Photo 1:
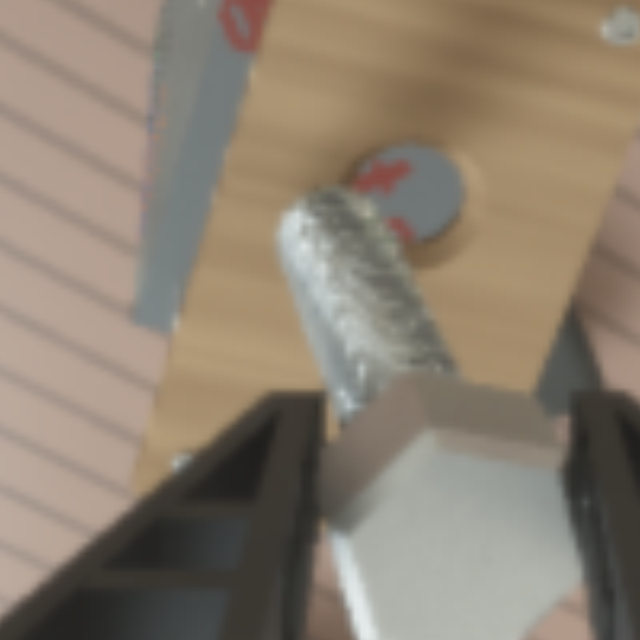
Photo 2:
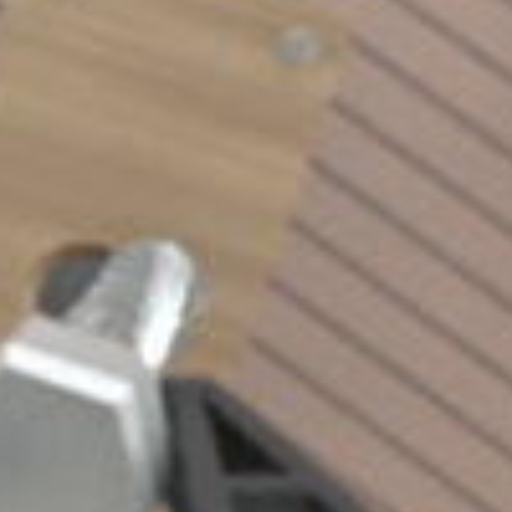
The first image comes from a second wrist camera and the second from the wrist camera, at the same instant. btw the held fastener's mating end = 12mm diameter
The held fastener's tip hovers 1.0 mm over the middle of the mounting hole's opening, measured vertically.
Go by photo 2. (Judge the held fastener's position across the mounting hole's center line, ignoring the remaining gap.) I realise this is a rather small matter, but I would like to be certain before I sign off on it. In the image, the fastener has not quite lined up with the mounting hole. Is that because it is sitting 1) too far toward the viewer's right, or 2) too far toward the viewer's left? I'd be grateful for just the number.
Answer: 1
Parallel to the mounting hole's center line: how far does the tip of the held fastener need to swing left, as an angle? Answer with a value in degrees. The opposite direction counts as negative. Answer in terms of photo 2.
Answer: 6.0
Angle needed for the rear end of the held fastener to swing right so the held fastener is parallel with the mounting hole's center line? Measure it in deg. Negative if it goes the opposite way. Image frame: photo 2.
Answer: 6.0
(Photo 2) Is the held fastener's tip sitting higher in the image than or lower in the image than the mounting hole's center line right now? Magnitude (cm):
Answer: 0.28 cm higher
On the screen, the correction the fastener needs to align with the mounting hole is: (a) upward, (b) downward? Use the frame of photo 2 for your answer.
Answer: (b) downward
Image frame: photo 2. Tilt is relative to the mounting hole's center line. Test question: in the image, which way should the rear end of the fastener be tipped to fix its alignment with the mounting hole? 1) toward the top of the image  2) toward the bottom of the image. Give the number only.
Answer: 1
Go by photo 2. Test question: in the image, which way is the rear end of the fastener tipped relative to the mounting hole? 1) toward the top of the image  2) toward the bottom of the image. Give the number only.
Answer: 2
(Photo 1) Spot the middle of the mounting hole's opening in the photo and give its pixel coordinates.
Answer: (410, 205)
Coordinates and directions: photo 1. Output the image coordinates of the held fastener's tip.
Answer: (332, 237)
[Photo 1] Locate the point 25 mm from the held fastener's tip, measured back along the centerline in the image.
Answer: (371, 331)
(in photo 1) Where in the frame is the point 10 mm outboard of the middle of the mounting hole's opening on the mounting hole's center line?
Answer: (418, 249)
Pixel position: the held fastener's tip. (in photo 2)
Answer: (153, 287)
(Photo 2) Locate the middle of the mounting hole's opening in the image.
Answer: (83, 309)
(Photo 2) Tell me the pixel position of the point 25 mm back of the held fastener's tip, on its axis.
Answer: (119, 340)
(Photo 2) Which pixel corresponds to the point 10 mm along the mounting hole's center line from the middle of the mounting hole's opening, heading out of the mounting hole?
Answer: (76, 320)
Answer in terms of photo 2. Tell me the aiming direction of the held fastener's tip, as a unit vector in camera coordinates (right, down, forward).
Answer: [0.20, -0.21, 0.96]
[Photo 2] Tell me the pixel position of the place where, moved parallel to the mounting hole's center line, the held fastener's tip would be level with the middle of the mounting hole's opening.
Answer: (153, 286)
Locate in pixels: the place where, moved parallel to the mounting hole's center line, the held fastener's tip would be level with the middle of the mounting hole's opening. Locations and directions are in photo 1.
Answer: (331, 232)
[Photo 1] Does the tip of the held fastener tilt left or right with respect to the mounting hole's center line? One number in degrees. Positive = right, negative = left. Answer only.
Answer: -6.7
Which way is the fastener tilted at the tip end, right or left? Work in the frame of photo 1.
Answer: Left
